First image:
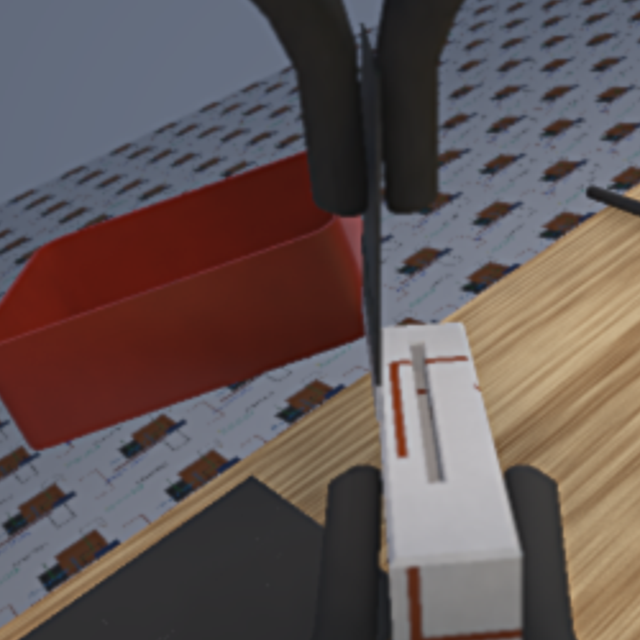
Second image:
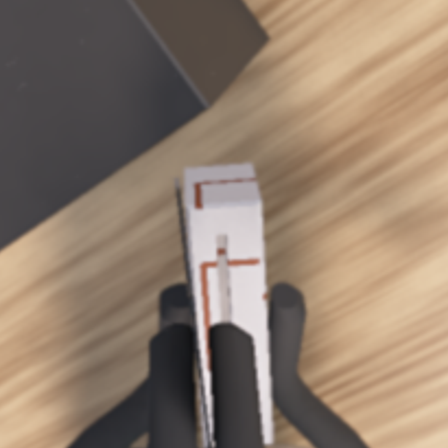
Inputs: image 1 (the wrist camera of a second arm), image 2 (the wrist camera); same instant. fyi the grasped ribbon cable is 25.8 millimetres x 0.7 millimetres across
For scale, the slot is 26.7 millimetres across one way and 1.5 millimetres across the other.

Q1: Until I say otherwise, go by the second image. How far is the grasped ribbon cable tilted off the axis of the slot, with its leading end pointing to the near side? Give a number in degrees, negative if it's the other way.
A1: 0.0
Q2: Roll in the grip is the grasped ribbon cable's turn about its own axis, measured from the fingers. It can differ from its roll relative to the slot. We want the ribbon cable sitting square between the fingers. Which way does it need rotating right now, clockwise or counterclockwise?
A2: It needs rotating clockwise, by 4.3°.
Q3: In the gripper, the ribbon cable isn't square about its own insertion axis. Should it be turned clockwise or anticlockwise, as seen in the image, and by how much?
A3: clockwise, 4.3°
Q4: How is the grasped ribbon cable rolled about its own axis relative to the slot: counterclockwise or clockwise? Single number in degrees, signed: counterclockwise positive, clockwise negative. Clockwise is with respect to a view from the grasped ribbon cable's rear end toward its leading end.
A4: 2.0
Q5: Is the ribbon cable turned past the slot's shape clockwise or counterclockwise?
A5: counterclockwise
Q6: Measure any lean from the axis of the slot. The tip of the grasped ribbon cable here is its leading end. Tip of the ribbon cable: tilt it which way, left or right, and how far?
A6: 2.9° to the right
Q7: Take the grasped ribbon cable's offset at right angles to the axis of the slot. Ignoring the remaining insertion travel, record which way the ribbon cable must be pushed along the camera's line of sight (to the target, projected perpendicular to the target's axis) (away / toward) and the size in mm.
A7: Away, 10.0 mm
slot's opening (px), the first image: (424, 403)
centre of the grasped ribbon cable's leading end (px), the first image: (371, 358)
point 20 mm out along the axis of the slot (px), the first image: (417, 225)
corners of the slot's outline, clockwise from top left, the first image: (409, 343), (422, 342), (444, 480), (427, 481)
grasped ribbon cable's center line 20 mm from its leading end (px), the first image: (370, 191)
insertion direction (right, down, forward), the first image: [0.03, 0.92, 0.40]
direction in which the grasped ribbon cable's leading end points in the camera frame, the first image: [-0.02, 0.92, 0.39]
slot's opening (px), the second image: (225, 317)
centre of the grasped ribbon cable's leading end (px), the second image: (186, 259)
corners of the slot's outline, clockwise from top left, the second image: (215, 236), (225, 235), (235, 392), (225, 393)
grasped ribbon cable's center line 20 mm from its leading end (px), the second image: (195, 331)
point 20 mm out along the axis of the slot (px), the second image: (234, 397)
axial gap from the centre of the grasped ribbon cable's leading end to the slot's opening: 0.2 mm
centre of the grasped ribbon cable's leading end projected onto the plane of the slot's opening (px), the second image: (186, 259)
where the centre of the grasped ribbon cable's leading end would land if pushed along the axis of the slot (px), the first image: (371, 359)
